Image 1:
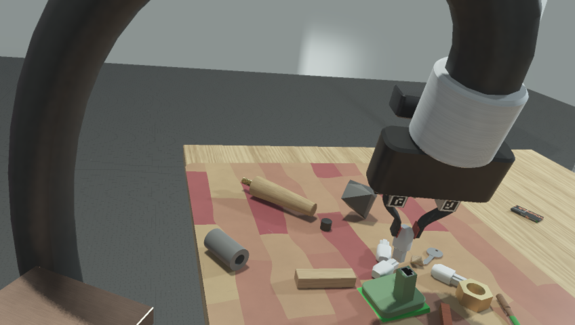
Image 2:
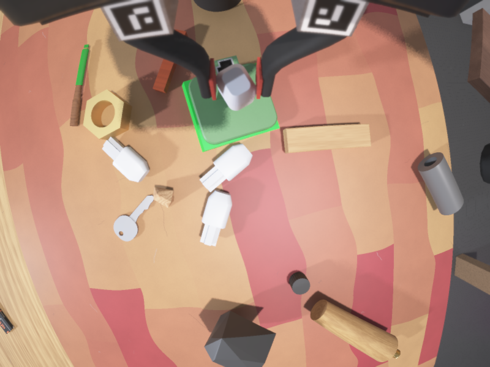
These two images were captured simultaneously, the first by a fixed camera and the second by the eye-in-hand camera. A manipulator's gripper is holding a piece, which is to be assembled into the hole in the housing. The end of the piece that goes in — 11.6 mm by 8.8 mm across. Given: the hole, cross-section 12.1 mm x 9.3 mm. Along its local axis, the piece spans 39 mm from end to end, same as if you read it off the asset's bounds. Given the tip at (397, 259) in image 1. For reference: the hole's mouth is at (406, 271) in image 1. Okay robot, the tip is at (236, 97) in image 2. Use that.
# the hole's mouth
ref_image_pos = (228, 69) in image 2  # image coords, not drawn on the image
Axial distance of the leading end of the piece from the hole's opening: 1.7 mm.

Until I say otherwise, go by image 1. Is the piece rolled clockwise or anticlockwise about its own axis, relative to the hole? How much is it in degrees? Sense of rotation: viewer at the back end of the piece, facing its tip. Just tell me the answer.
anticlockwise, 13 degrees
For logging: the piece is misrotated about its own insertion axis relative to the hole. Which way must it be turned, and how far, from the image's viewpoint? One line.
clockwise 13 degrees
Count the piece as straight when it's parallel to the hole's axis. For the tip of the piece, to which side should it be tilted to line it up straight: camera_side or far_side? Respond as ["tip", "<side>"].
["tip", "far_side"]
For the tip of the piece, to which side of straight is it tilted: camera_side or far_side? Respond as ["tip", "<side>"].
["tip", "camera_side"]
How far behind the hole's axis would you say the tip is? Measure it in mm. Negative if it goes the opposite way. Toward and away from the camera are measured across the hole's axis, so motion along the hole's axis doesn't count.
+14.1
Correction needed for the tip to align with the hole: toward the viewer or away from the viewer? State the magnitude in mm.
toward, 14.1 mm
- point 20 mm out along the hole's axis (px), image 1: (409, 255)
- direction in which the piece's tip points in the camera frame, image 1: [-0.13, 0.93, 0.34]
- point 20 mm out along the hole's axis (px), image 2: (232, 55)
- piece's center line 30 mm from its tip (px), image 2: (236, 85)
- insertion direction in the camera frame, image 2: [-0.16, -0.05, 0.99]
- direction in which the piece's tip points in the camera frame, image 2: [-0.02, -0.15, 0.99]
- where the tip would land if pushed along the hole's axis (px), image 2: (236, 97)
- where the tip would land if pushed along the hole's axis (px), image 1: (397, 261)
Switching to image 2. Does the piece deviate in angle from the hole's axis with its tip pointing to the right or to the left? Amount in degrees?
right, 5 degrees
